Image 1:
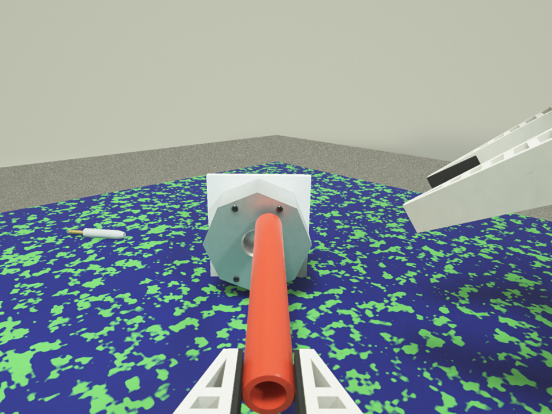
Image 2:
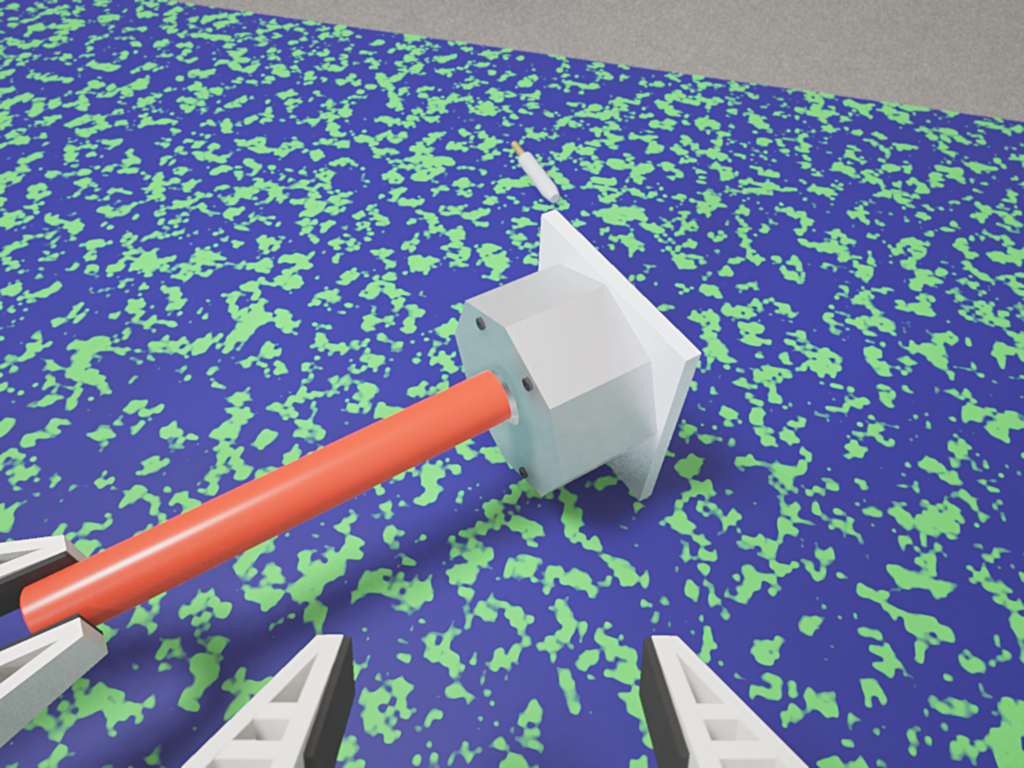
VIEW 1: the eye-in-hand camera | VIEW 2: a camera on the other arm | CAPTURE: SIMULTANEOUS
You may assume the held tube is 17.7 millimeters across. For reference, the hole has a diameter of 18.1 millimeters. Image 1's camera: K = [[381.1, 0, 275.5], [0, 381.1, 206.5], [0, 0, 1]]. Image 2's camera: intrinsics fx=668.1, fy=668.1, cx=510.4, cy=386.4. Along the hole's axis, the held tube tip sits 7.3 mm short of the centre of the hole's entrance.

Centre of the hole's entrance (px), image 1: [256, 243]
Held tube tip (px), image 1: [268, 225]
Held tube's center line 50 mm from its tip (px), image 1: [268, 261]
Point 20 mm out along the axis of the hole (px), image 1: [255, 255]
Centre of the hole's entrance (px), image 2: [503, 397]
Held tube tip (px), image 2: [497, 395]
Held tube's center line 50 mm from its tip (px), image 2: [355, 464]
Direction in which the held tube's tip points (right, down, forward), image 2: [0.86, -0.42, 0.30]
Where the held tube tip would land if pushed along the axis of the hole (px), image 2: [516, 386]
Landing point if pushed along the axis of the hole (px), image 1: [268, 221]

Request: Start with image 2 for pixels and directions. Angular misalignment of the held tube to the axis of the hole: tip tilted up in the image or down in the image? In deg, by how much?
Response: Up, 1°

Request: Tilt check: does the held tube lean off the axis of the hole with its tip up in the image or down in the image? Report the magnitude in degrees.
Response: Up, 1°

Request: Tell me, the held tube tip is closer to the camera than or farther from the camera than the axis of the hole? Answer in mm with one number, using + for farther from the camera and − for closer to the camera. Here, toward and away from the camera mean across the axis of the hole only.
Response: -18

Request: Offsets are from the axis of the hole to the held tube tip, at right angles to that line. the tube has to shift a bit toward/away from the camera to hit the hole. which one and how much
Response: away, 18 mm

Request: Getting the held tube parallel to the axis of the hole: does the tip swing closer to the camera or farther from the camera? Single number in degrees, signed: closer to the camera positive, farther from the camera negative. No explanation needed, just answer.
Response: -1

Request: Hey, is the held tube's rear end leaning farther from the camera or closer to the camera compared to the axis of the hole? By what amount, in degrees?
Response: Farther, 1°

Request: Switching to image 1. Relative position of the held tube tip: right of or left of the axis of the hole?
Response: Right

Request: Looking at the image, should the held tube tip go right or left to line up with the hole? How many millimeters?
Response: Left, 8 mm

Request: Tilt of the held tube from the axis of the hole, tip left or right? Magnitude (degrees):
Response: 0°
